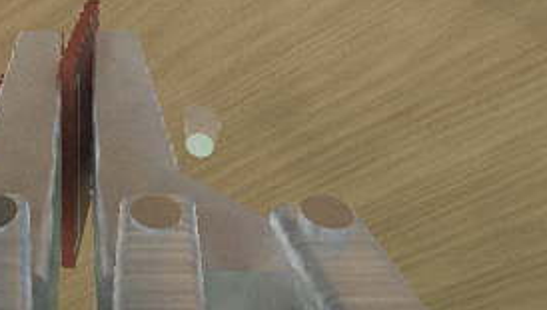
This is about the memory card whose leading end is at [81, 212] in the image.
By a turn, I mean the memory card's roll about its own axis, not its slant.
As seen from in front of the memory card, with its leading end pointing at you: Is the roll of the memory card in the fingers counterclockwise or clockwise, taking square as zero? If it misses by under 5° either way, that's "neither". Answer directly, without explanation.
Counterclockwise
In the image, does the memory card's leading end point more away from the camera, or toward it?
Away
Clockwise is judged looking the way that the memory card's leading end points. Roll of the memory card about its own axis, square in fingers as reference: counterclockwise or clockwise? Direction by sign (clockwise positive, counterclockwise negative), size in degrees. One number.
9
